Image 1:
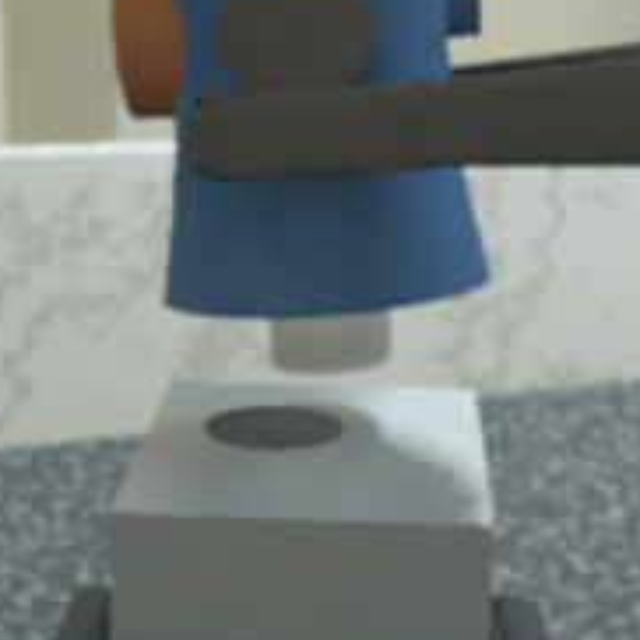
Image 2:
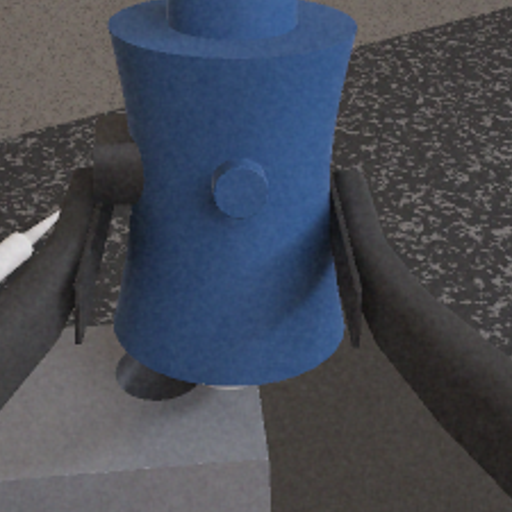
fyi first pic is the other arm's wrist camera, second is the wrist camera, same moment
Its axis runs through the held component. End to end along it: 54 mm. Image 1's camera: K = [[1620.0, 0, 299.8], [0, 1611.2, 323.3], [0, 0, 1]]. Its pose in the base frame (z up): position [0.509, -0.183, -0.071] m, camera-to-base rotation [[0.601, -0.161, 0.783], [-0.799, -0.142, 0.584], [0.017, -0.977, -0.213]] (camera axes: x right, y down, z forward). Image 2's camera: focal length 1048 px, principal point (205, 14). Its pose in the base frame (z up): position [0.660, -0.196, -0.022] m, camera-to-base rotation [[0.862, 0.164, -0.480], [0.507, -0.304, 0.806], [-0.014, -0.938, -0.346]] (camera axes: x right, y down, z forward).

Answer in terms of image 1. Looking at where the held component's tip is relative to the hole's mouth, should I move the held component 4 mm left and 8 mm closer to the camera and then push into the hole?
Not yet. Swing the held component's rear end 5.4° right and 4.1° closer to the camera, pivoting on its tip. Then make that move, and push it straight in.
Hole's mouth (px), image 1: (274, 427)
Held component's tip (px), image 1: (332, 362)
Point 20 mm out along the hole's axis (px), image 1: (277, 167)
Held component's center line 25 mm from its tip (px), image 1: (308, 48)
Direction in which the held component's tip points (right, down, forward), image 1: [0.08, 0.98, 0.18]
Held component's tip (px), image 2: (228, 365)
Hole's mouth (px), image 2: (160, 369)
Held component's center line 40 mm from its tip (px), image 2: (232, 31)
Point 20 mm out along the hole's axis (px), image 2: (148, 224)
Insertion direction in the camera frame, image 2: [0.06, 0.94, 0.35]
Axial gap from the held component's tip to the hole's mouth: 3 mm
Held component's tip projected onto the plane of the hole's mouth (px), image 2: (229, 386)
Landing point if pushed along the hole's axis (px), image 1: (331, 397)
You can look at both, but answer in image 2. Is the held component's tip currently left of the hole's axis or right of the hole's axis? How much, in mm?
Right, 8 mm
